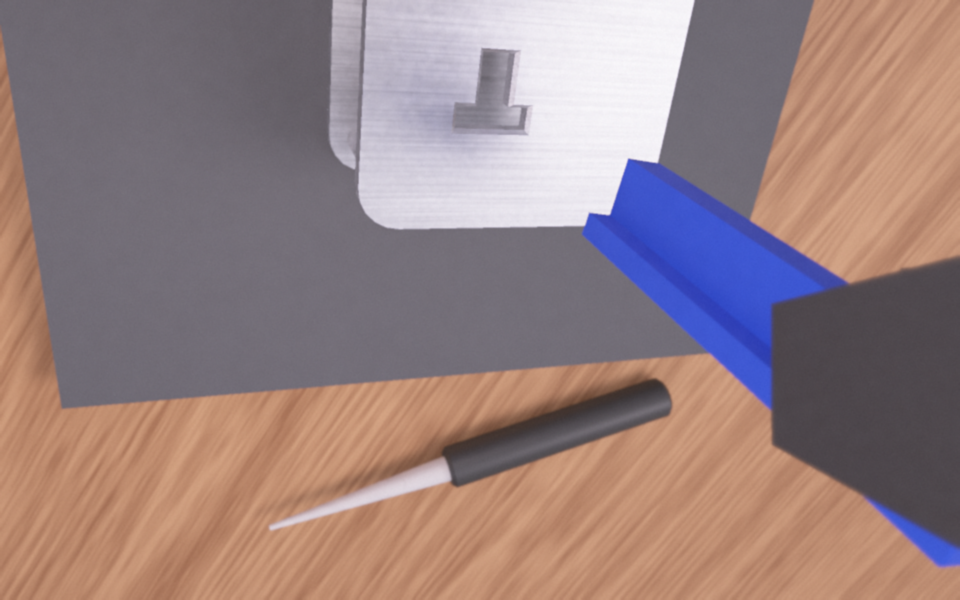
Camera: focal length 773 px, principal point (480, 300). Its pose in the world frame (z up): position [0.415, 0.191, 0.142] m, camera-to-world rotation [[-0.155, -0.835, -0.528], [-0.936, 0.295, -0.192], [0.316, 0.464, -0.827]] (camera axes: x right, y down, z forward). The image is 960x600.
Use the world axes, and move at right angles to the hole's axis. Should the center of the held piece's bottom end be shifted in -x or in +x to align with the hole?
+x
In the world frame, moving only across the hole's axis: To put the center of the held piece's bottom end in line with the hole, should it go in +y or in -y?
+y
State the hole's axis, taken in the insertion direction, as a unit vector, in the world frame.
[0.00, 0.00, -1.00]
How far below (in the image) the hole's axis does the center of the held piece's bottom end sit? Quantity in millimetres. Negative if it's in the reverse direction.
9.0
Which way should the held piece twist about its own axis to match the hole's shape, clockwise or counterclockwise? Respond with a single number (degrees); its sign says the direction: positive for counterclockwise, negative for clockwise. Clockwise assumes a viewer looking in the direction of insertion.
7
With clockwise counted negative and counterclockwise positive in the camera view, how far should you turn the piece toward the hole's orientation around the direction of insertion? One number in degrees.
+7°
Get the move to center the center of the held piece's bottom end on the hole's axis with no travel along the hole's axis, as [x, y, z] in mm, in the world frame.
[10.5, 8.6, 0.0]
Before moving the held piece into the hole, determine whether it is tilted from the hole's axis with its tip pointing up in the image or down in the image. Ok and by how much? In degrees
0°
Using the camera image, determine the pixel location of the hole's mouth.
(496, 92)
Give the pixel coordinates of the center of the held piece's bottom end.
(629, 199)
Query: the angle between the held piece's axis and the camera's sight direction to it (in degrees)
36°
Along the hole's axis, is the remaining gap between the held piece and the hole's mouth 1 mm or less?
No
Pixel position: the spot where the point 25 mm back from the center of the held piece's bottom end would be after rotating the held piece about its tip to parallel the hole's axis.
(749, 289)
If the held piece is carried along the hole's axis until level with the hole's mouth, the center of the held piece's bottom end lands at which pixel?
(559, 147)
